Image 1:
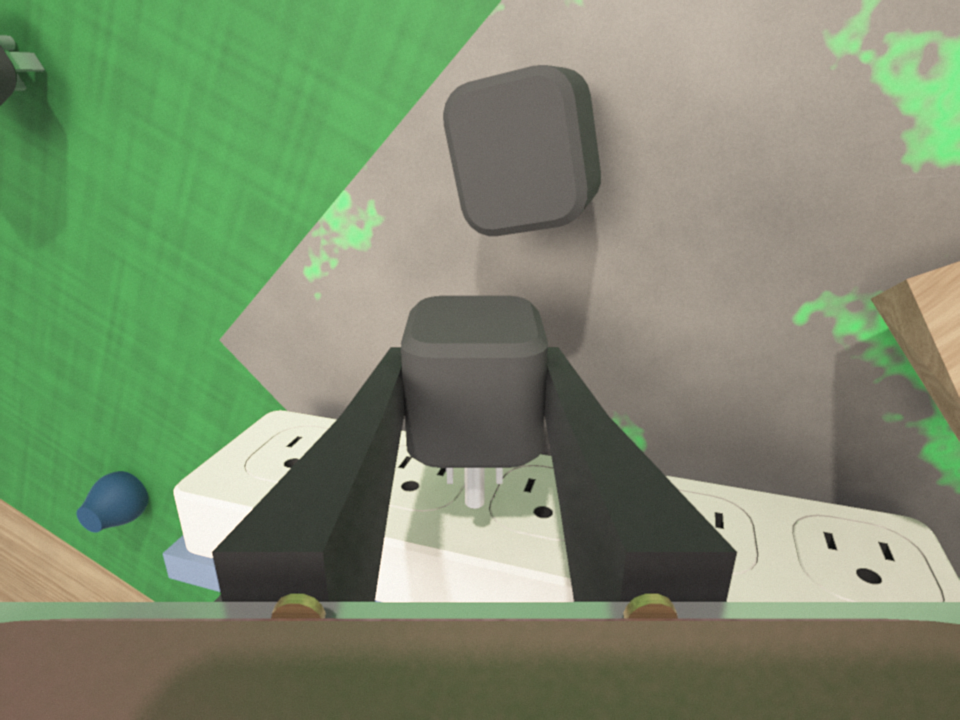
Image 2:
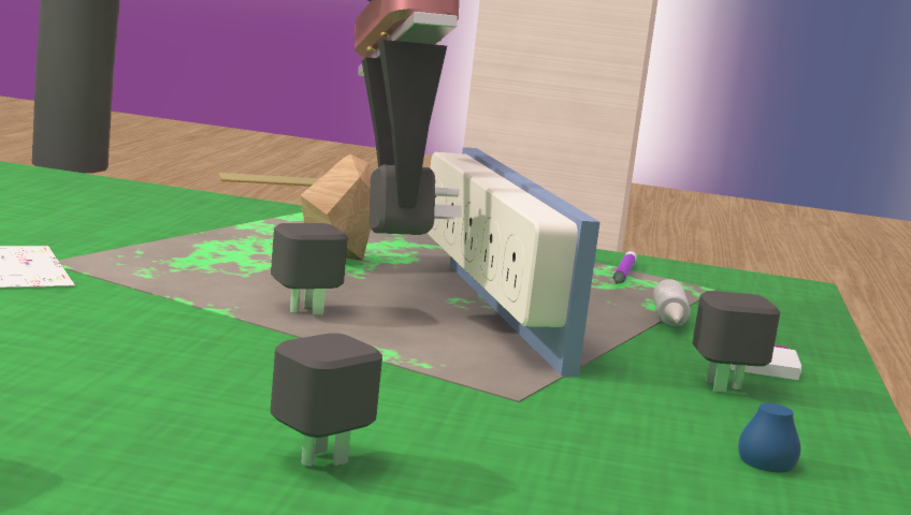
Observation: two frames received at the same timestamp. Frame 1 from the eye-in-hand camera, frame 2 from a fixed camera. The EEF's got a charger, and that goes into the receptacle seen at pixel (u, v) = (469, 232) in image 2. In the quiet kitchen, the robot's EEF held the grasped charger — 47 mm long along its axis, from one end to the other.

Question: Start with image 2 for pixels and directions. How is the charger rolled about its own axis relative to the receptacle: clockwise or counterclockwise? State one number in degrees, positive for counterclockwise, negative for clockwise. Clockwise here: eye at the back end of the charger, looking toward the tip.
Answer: 17.7
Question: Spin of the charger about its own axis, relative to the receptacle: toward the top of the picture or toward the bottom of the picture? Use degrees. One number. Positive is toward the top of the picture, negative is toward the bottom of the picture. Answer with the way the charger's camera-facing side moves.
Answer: 17.7
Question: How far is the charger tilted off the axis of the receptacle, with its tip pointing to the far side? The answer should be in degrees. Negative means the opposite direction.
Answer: 0.1
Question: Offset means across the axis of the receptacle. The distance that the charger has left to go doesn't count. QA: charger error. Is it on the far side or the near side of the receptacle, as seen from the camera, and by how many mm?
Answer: Near side, 19.1 mm
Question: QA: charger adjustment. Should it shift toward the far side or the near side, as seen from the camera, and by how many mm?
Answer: Far side, 19.1 mm
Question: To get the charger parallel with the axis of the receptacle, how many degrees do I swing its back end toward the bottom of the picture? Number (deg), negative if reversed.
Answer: 0.0
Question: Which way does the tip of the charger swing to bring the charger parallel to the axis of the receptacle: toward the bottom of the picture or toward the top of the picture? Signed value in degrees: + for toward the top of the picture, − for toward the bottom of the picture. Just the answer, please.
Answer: 0.0
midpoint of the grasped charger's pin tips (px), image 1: (474, 489)
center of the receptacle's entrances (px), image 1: (547, 499)
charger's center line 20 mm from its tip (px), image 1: (474, 420)
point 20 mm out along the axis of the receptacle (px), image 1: (551, 438)
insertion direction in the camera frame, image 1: [0.00, 0.92, 0.40]
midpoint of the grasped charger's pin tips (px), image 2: (458, 203)
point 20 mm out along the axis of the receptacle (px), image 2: (435, 230)
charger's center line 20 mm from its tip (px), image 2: (422, 201)
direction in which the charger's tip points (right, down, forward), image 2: [0.96, 0.04, 0.28]
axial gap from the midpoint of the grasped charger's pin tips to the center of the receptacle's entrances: 13.3 mm
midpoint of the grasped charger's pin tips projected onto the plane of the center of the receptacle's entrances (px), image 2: (481, 204)
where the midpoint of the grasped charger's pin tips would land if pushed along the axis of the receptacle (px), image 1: (474, 531)
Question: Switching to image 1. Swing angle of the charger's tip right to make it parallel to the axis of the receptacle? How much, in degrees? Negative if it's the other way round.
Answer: -0.1
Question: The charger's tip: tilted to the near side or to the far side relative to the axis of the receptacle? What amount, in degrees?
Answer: 0.0°
